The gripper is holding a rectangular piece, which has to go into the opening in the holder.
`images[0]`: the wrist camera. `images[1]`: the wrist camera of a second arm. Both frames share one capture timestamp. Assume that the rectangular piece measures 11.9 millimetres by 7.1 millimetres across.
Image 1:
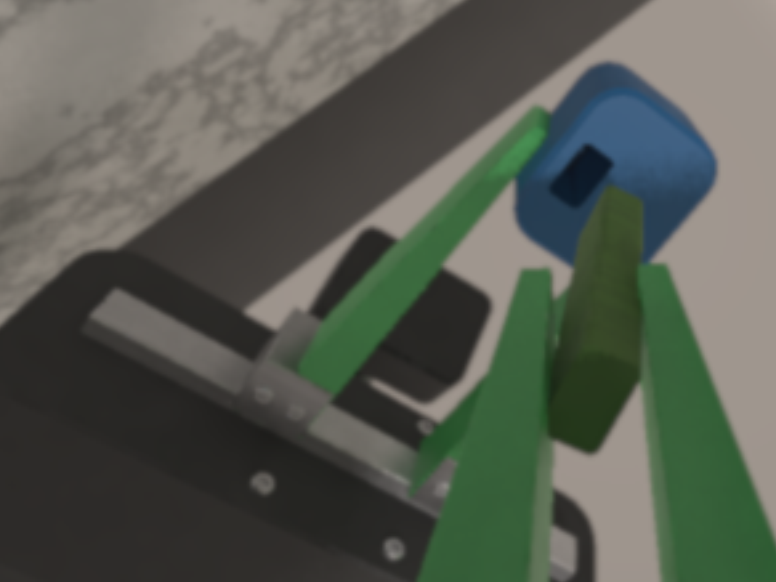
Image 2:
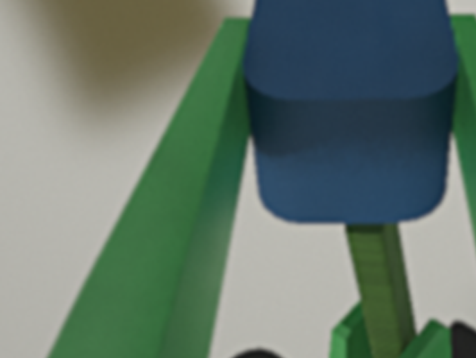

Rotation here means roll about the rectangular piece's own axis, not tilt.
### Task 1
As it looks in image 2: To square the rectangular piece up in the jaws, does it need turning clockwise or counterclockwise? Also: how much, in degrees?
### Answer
Clockwise, 28°

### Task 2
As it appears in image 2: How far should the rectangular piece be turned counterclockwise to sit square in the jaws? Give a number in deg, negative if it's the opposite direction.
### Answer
-28

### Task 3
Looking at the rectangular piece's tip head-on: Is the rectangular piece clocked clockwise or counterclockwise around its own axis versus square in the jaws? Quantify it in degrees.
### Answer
Counterclockwise, 28°
